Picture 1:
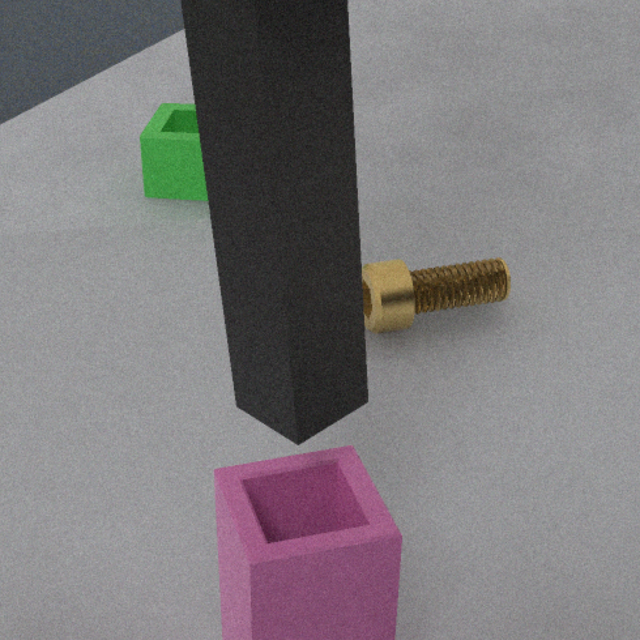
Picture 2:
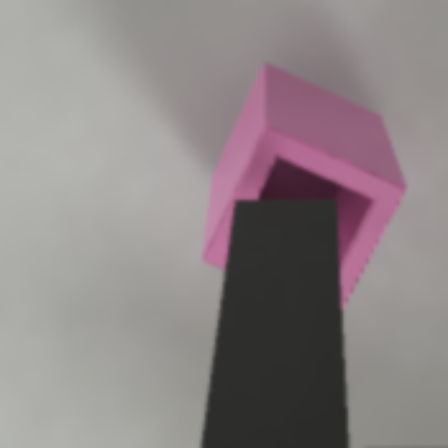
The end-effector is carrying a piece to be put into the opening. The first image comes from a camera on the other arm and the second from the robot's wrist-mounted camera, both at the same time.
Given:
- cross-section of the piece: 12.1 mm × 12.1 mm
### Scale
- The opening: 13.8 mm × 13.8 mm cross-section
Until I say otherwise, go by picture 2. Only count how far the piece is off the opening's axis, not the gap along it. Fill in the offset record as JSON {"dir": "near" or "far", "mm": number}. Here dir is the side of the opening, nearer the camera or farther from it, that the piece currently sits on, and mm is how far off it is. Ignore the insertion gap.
{"dir": "near", "mm": 2}
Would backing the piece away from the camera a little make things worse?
No
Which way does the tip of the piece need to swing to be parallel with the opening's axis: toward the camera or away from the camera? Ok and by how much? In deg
4° away
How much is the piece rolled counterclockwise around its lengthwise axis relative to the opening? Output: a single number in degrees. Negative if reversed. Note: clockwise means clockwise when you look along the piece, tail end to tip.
26
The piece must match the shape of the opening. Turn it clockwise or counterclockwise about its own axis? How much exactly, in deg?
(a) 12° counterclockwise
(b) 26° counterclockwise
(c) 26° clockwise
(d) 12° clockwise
c
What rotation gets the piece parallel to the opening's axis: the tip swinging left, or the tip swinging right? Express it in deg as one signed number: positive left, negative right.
2
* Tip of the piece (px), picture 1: (301, 404)
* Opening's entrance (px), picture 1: (304, 499)
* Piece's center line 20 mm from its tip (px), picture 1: (289, 269)
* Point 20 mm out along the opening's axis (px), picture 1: (305, 374)
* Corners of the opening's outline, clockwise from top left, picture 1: (241, 477), (338, 460), (370, 522), (267, 541)
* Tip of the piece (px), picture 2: (285, 247)
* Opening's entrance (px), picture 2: (302, 225)
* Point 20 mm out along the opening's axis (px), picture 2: (308, 279)
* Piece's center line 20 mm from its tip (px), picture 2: (282, 322)
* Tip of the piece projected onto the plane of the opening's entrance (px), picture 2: (283, 213)
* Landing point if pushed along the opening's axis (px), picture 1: (301, 485)
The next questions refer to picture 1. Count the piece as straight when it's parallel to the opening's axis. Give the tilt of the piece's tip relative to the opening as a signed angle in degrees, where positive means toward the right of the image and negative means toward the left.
+5°
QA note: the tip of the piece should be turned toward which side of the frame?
Left
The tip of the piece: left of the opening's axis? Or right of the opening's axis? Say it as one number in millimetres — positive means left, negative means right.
0
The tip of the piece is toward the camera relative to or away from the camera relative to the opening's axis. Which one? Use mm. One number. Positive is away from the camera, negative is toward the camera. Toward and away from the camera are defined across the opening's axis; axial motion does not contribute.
3
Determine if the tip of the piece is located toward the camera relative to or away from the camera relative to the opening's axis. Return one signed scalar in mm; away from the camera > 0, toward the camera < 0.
3
